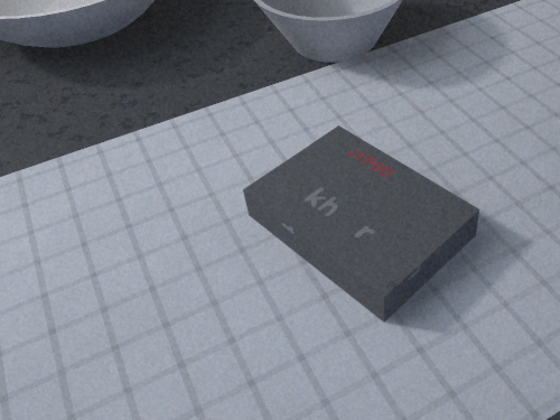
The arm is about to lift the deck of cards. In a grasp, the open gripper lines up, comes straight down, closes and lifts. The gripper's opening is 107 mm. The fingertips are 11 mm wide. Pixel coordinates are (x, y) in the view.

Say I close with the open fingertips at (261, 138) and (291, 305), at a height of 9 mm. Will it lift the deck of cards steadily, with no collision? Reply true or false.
false
